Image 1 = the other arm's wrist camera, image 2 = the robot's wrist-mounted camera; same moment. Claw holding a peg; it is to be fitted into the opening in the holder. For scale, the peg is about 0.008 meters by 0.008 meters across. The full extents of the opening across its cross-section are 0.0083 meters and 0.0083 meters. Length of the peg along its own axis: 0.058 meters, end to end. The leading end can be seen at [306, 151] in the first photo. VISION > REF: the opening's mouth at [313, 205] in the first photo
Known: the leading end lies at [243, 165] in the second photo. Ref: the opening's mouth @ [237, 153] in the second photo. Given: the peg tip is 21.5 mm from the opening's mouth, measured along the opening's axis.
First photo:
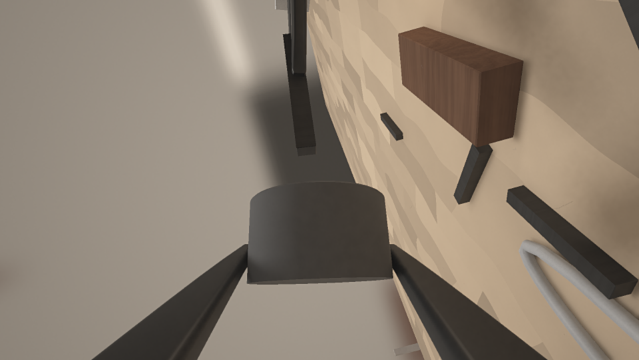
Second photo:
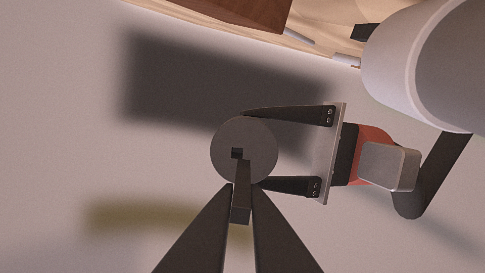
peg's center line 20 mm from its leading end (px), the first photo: [301, 109]
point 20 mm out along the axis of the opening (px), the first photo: [312, 159]
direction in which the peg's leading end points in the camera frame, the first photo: [0.13, 0.93, -0.34]
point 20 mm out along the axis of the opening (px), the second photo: [236, 159]
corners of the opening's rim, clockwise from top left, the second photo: [231, 147], [243, 148], [242, 159], [230, 158]
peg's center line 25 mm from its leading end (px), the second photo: [242, 181]
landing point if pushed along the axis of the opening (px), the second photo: [243, 157]
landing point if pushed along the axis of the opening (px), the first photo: [307, 202]
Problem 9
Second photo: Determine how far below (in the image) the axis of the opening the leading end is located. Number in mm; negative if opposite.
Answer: 3
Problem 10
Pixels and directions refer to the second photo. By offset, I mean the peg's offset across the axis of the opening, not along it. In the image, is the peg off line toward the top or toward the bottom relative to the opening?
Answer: Toward the bottom
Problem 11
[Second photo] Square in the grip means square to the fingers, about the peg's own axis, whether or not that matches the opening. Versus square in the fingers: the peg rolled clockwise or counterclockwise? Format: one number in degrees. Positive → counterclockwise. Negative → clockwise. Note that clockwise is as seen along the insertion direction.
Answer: -7
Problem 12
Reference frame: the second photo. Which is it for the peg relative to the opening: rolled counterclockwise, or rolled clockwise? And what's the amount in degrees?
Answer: 3° clockwise
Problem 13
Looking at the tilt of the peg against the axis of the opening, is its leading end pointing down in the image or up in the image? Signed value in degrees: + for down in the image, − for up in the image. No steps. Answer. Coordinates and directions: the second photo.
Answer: -6
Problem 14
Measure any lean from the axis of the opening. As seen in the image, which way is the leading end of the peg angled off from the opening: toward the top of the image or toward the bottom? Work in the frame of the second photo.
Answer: top
